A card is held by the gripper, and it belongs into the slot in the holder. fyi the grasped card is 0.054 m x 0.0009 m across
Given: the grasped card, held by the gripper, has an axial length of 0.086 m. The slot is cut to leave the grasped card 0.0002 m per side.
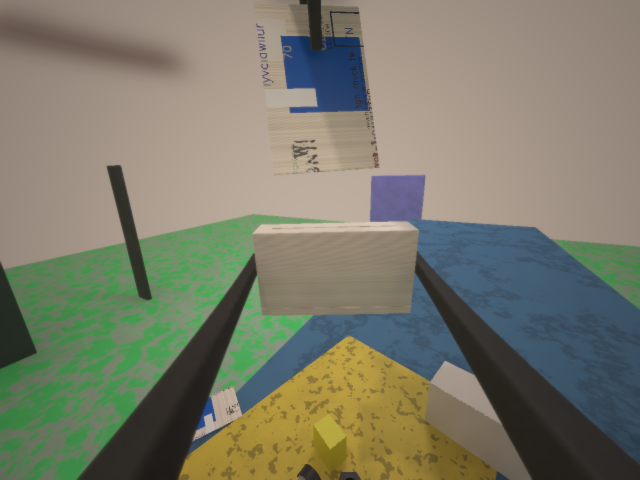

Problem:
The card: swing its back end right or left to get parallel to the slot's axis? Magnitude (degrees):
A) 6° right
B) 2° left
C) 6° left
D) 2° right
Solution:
A

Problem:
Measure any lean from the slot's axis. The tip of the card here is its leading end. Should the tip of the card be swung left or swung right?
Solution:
It should be swung left.

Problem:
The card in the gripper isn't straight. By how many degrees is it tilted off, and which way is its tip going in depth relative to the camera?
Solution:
20°, tip toward the camera

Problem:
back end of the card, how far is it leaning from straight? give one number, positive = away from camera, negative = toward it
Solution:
+20°

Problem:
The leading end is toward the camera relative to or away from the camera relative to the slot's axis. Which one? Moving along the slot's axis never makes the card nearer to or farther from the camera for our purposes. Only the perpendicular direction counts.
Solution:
Away

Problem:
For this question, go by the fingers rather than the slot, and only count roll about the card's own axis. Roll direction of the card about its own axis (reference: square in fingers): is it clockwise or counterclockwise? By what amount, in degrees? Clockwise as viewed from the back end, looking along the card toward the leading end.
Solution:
Clockwise, 2°

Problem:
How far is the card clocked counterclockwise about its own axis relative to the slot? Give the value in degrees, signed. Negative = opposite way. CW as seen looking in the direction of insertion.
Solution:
11

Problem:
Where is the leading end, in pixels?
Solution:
(328, 171)

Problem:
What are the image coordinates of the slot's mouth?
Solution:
(334, 227)

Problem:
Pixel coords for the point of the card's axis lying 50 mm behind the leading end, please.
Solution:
(316, 74)

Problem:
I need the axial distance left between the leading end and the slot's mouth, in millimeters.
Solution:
22 mm

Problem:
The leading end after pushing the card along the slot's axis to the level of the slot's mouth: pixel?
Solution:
(329, 215)

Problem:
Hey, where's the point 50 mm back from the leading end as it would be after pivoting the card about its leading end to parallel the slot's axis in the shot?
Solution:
(326, 52)
